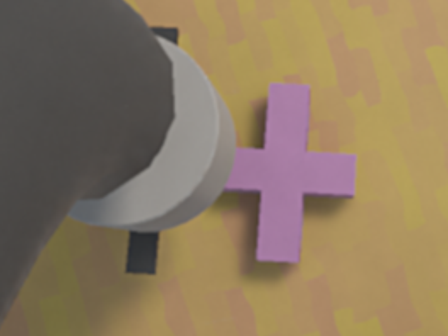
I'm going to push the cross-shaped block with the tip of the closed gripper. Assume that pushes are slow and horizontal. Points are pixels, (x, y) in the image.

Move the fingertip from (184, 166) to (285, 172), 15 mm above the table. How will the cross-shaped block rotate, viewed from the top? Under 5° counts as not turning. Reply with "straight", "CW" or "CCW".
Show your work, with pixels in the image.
In the image, it goes mostly right.
The center of mass is at (285, 173).
The push's line passes through the center of mass.
Pushing right, through the center of mass, slides it with almost no turn.
Answer: straight
